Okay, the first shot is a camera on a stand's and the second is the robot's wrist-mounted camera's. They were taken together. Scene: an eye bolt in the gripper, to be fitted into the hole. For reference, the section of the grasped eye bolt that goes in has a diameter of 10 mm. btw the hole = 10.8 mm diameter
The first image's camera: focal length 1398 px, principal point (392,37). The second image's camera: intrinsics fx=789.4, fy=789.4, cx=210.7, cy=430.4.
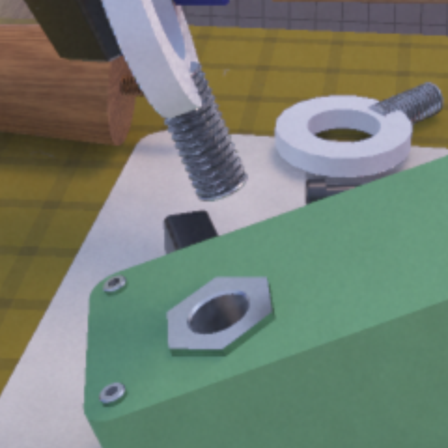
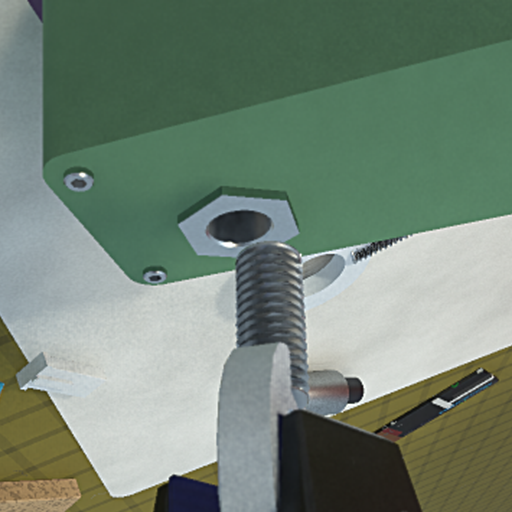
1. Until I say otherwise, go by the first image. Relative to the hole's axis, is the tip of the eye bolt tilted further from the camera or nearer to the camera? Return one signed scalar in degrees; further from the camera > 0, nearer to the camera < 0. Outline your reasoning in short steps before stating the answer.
Tip at (223,188)
30 mm back along its center line: (158,39)
If it were straight, that would be at (163,45)
The difference has a component of 8.5 px further from the camera
At about 2.24 px/mm, that's 8.5 / 2.24 = 3.8 mm
Its rear end leans asin(3.8 / 30) = 7° that way, so its tip points nearer to the camera
Answer: -7
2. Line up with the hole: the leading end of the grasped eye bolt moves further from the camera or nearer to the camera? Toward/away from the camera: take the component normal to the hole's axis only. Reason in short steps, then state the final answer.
The first image: tip at (223,188), hole at (218,311)
The second image: tip at (268,259), hole at (239,229)
Let g be the gap along the axis, d the offset away from the first image's camera, and s the offset to the right in the first image
s ≈ 9.2 mm
In the first image it looks 19.4 mm out along the axis: 0.84 g + 0.55 d - 0.01 s = 19.4
In the second image it looks 4.7 mm out along the axis: 0.86 g - 0.48 d - 0.19 s = 4.7
Solving: g = 14.7 mm, d = 13.0 mm
Answer: nearer
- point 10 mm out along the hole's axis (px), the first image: (198,266)
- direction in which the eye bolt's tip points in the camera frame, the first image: [0.33, 0.89, 0.31]
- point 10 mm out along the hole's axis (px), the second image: (244,281)
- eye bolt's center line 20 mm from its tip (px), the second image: (272,382)
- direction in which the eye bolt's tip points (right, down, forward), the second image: [0.00, -0.92, 0.40]
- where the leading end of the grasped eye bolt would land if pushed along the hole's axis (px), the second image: (260,172)
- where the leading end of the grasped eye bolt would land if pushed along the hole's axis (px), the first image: (251,253)
